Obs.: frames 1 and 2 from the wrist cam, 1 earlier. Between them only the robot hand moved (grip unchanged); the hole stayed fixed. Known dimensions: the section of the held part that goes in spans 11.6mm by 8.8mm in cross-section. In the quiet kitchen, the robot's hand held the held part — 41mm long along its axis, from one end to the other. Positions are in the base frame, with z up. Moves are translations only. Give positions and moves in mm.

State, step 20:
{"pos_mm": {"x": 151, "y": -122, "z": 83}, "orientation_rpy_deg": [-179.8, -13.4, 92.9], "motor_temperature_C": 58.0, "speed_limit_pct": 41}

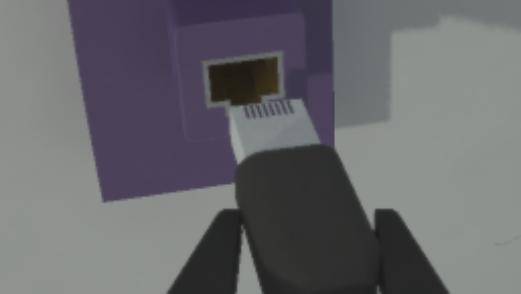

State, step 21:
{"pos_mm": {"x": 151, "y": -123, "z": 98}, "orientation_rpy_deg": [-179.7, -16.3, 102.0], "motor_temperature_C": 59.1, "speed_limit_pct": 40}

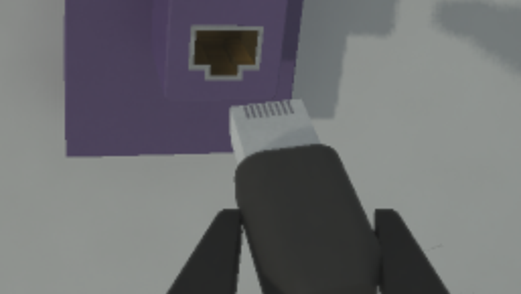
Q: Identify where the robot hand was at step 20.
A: {"x": 151, "y": -122, "z": 83}

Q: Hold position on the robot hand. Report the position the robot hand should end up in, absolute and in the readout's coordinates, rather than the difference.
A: {"x": 151, "y": -123, "z": 98}
